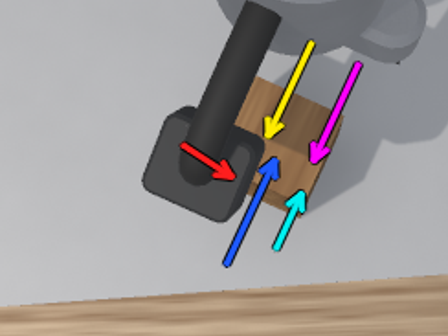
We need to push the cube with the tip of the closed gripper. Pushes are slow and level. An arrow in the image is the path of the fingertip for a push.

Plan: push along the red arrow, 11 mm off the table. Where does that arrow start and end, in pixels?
From (183, 145) to (231, 176)

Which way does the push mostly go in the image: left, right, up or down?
right

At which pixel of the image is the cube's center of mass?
(277, 148)

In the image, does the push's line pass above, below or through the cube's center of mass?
Below it

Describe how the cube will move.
It slides, and turns counterclockwise by about 25° (seen from above).
